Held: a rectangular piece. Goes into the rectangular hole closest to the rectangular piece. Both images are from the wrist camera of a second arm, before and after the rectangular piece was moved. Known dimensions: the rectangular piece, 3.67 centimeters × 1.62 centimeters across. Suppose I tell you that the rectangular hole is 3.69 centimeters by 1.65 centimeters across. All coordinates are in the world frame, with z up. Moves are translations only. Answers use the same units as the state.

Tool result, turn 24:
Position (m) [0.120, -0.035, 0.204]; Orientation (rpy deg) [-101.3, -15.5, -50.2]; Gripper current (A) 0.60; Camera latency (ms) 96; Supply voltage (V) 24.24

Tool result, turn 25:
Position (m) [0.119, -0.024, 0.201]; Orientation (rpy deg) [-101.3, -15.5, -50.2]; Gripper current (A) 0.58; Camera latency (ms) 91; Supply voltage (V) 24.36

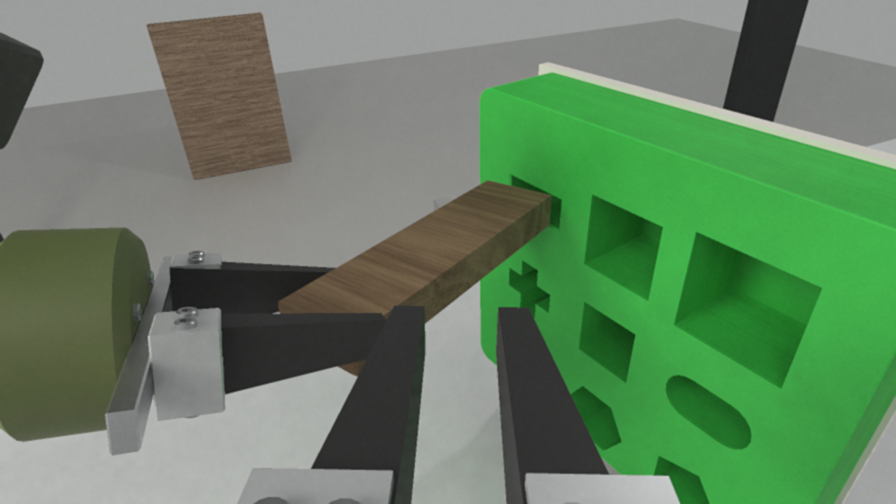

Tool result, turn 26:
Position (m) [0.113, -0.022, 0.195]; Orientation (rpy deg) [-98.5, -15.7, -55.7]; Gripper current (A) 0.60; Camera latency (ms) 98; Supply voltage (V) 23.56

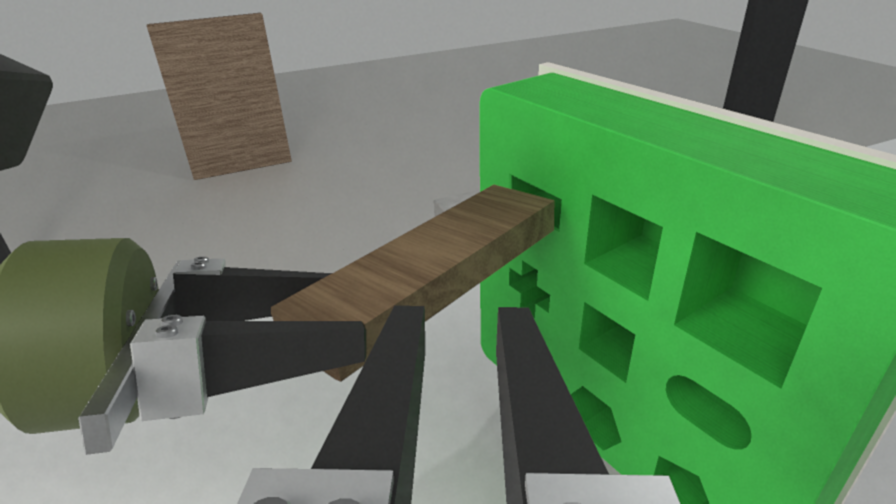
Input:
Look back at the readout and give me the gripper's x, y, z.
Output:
[0.113, -0.022, 0.195]

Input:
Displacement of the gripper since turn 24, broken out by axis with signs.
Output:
[-0.007, 0.013, -0.009]
